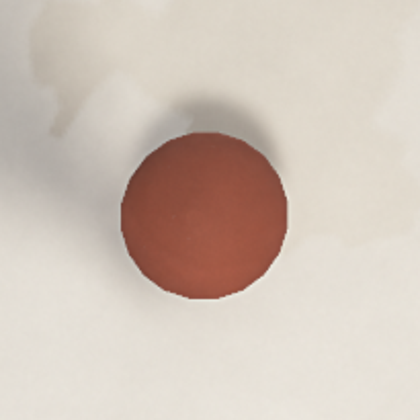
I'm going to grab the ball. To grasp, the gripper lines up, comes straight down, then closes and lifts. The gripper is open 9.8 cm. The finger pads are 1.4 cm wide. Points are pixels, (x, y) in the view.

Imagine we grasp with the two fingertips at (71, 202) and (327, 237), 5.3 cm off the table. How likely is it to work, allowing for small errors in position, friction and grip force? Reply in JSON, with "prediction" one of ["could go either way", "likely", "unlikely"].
{"prediction": "could go either way"}
